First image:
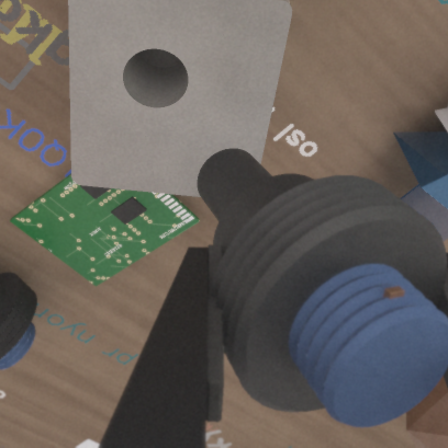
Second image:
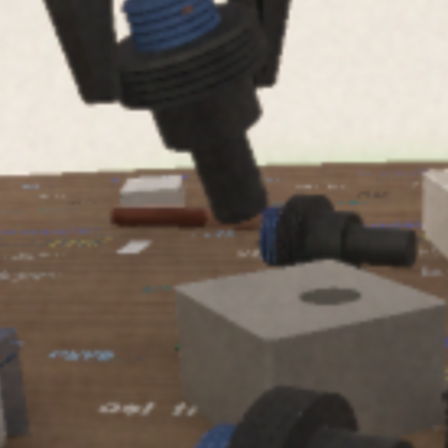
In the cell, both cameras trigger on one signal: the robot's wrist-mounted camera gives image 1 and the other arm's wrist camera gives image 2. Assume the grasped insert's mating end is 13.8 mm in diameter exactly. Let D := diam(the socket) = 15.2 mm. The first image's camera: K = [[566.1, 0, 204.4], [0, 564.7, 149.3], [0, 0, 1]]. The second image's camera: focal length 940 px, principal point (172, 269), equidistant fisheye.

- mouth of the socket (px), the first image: (155, 79)
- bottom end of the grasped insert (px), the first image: (226, 176)
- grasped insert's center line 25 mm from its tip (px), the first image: (282, 241)
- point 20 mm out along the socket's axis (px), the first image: (147, 123)
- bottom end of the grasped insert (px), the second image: (242, 209)
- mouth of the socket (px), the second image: (330, 296)
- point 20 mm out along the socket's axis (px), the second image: (327, 214)
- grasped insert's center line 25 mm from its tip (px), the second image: (208, 115)
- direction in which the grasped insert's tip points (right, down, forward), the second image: [0.33, 0.81, 0.48]
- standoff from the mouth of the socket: 22 mm
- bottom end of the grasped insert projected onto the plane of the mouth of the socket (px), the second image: (247, 299)
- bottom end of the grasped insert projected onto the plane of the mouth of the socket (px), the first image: (224, 123)

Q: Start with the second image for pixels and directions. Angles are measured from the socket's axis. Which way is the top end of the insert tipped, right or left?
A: It's tipped left.

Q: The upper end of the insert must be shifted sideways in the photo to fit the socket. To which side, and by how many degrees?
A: Right, 14°

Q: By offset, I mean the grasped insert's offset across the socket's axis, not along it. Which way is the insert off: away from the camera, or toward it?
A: away

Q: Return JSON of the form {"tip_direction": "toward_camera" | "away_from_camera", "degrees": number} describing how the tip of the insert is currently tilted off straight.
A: {"tip_direction": "away_from_camera", "degrees": 18}

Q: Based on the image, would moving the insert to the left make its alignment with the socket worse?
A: Yes

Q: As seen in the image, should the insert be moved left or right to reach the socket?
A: Right

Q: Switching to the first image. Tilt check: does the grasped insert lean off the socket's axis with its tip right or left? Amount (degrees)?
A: 21 degrees left

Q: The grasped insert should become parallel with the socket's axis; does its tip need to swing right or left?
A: right

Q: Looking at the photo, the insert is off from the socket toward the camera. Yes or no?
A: No

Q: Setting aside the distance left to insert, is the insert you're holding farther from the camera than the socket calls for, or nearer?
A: Farther
